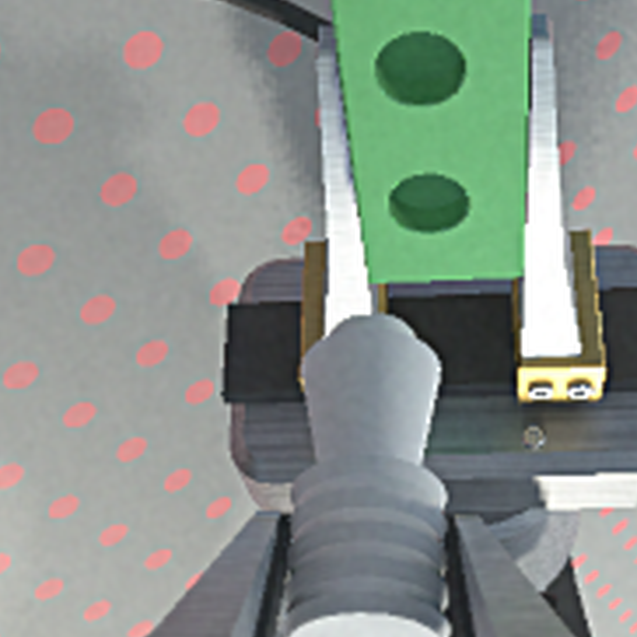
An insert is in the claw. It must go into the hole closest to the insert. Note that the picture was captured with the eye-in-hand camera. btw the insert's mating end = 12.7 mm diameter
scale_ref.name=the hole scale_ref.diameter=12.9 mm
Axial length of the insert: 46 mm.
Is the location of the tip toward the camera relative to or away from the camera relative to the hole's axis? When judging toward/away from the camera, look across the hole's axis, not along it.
Toward
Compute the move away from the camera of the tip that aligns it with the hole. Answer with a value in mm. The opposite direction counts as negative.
2.7
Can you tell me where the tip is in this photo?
(371, 339)
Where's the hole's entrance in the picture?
(428, 204)
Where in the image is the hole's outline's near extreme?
(429, 174)
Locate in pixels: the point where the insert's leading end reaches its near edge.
(370, 312)
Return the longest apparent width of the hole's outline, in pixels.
81 px
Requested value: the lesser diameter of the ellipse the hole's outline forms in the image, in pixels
58 px
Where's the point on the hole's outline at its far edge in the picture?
(427, 232)
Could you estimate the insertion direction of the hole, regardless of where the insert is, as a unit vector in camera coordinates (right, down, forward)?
[0.02, -0.77, 0.64]
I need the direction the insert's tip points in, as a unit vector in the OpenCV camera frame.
[0.02, -0.77, 0.64]
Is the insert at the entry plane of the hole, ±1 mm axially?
No
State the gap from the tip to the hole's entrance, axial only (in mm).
29.6 mm
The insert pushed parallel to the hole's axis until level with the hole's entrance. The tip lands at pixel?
(374, 192)
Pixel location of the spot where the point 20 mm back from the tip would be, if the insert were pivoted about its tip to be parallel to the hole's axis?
(368, 460)
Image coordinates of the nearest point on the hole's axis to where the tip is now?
(430, 352)
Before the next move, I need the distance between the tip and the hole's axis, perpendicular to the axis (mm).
8.9 mm
